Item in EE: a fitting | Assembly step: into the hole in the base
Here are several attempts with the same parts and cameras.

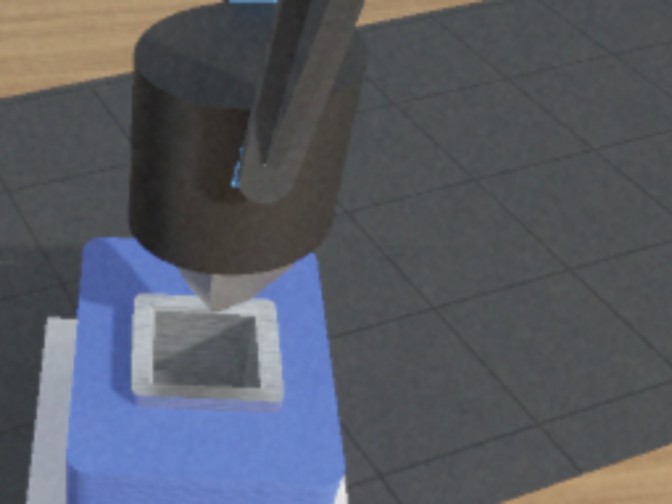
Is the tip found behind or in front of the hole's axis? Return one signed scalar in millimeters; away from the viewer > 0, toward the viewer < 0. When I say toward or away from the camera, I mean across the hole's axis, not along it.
5

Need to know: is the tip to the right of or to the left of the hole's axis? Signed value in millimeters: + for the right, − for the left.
2

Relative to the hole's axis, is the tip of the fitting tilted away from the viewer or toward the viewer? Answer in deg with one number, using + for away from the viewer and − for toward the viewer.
-2
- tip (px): [220, 294]
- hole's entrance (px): [206, 345]
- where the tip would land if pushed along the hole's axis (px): [214, 332]

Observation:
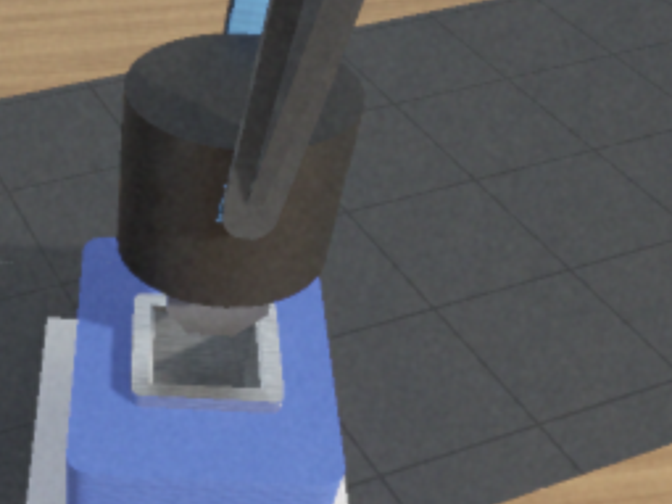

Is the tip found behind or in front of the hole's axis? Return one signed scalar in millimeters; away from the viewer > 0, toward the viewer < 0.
0

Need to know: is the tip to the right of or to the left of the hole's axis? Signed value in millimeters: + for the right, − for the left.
0

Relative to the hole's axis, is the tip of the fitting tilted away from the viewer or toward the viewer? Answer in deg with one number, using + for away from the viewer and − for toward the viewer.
0
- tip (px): [209, 319]
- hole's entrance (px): [206, 345]
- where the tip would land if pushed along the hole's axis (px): [206, 345]

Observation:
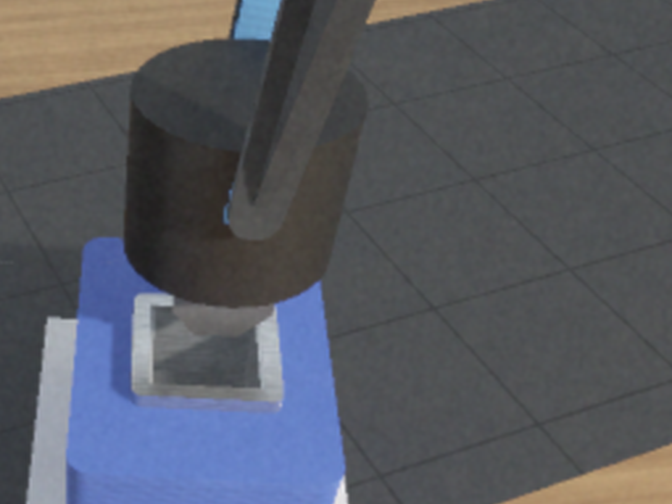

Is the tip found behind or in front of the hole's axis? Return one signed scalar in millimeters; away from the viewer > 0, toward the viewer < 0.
2

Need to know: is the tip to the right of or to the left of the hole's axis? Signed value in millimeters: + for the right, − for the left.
1

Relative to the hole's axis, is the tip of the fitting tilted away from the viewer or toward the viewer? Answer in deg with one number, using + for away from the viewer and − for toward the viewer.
0
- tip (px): [215, 320]
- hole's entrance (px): [206, 345]
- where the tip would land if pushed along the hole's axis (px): [212, 339]

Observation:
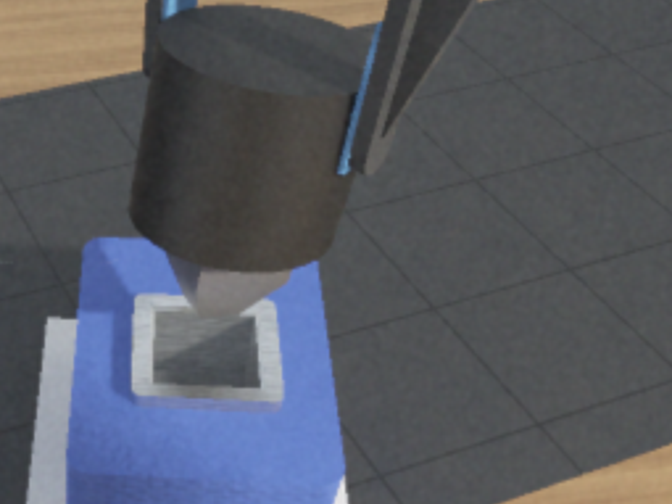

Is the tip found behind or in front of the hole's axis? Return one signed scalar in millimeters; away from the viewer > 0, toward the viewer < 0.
-1

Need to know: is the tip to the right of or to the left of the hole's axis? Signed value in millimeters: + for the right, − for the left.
0

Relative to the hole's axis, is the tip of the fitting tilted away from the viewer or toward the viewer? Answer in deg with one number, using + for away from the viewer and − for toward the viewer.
-7
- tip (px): [210, 303]
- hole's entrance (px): [206, 345]
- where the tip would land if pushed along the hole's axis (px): [204, 347]
